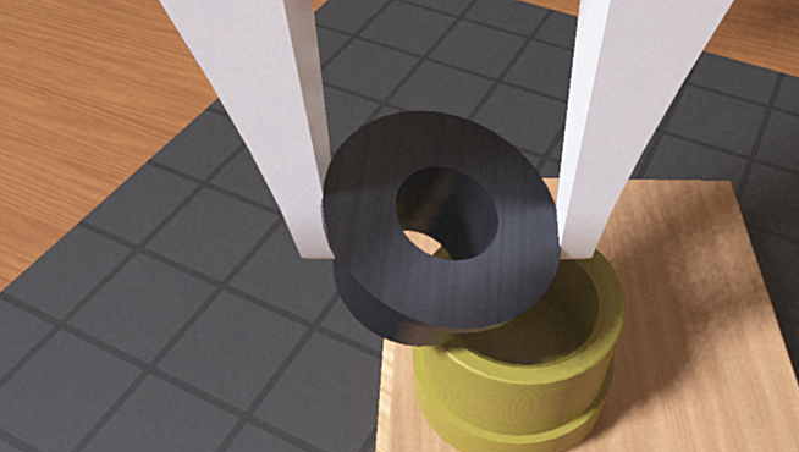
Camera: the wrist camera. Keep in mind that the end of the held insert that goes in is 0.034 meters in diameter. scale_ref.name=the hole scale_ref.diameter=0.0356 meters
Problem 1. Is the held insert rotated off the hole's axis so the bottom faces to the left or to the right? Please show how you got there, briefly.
Bottom at [412, 271]
20 mm back along its center line: [440, 224]
If it were straight, that would be at [409, 205]
The difference has a component of 32.3 px to the right
At about 5.27 px/mm, that's 32.3 / 5.27 = 6.1 mm
Its tail end leans asin(6.1 / 20) = 18° that way, so its bottom points to the left
Final answer: Left

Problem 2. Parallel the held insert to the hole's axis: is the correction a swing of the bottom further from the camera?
No

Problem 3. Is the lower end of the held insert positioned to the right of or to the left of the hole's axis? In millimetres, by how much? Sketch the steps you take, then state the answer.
Bottom at [412, 271], hole at [521, 293]
Gap along the axis ≈ 10.1 mm
Pushed straight in, it lands at [413, 300]
Its miss has a component of 107.3 px to the left
Scale that way ≈ 4.45 px/mm
Offset = 107.3 / 4.45 = 24.1 mm
Final answer: 24.1 mm left

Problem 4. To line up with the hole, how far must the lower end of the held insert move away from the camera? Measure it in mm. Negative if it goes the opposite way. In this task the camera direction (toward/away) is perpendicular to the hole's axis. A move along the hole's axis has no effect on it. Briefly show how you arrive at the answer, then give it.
Bottom at [412, 271], hole at [521, 293]
Gap along the axis ≈ 10.1 mm
Pushed straight in, it lands at [413, 300]
Its miss has a component of 13.2 px nearer to the camera
Scale that way ≈ 3.54 px/mm
Offset = 13.2 / 3.54 = 3.7 mm
Final answer: 3.7
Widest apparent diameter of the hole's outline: 158 px
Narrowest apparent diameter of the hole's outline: 124 px
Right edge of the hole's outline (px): [600, 297]
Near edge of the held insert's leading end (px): [400, 344]
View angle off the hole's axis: 38°
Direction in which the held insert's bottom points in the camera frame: [-0.30, 0.41, 0.86]
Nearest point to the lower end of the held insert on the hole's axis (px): [526, 264]
